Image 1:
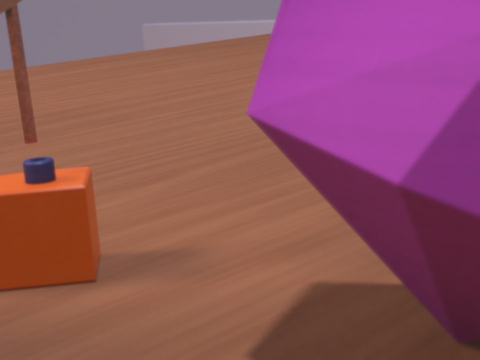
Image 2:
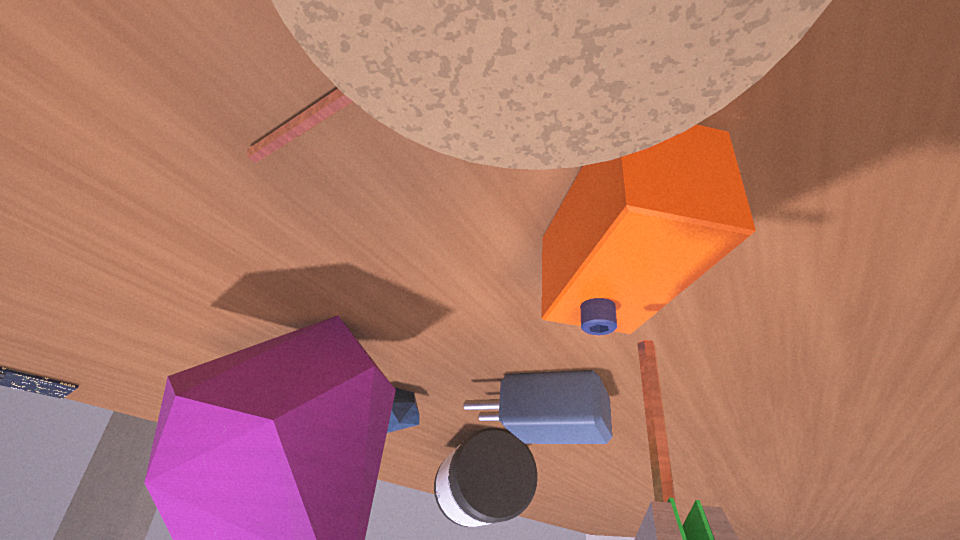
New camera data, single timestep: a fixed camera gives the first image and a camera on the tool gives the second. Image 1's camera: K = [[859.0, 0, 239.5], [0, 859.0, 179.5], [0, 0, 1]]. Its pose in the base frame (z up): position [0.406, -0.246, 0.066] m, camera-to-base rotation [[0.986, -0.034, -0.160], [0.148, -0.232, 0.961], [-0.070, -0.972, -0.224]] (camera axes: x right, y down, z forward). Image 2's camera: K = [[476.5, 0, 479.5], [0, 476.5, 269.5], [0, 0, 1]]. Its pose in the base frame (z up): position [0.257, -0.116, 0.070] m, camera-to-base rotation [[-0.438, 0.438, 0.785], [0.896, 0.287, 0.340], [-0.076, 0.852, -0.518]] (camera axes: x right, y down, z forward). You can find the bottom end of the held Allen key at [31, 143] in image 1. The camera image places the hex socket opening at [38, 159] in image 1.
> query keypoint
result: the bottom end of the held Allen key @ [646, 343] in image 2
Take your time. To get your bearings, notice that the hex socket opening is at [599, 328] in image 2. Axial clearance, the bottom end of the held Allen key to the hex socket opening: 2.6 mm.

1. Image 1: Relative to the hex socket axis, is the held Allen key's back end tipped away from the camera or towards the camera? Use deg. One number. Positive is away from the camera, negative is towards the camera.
0
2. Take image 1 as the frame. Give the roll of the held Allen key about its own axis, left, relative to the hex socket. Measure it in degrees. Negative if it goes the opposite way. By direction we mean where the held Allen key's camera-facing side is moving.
-9
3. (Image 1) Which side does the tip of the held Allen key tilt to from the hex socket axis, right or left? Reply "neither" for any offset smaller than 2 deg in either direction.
neither
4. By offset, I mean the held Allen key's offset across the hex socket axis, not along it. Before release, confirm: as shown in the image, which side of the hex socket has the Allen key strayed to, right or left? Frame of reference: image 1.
Left
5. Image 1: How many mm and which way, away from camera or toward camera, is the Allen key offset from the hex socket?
9 mm away from the camera.
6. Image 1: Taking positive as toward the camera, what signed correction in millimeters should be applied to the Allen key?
+9 mm
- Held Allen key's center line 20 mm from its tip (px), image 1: [18, 60]
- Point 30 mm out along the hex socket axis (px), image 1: [21, 30]
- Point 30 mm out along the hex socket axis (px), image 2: [608, 491]
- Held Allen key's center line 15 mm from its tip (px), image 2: [655, 419]
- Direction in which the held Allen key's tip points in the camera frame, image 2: [0.08, -0.84, 0.54]
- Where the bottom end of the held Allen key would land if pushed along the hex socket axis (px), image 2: [644, 330]
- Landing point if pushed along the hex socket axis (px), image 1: [32, 153]
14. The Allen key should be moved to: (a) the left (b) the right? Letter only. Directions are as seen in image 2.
a
